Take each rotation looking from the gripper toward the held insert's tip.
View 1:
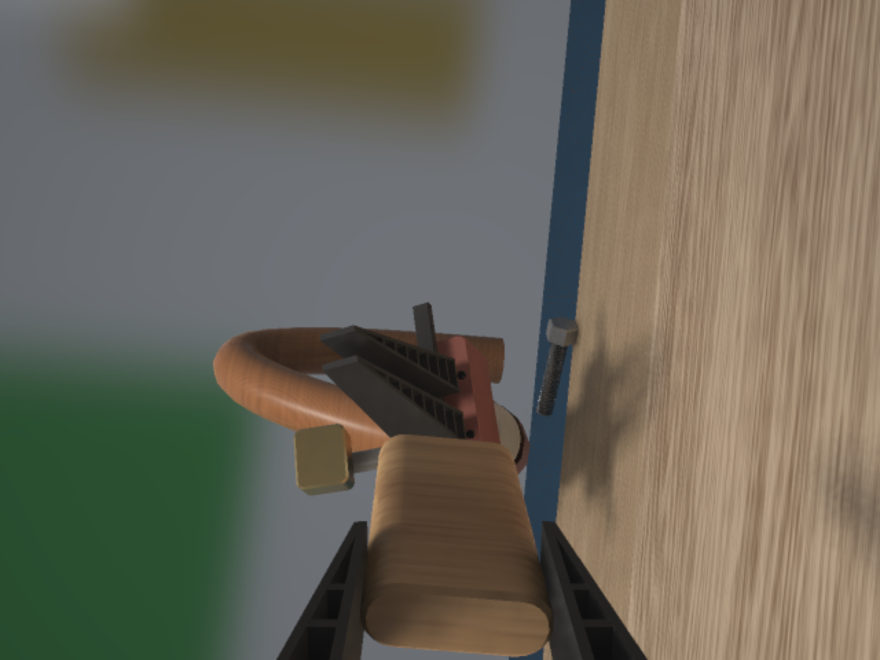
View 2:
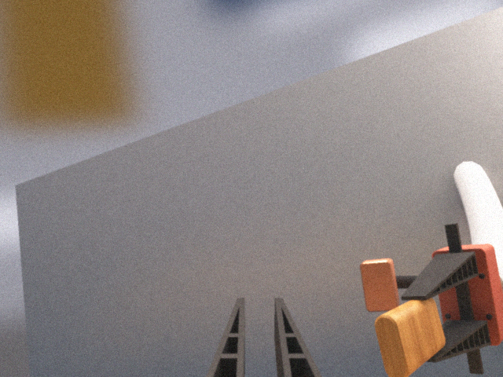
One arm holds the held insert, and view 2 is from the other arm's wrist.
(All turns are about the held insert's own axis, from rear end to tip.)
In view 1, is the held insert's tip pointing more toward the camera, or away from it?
away

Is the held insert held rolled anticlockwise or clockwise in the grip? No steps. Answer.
clockwise
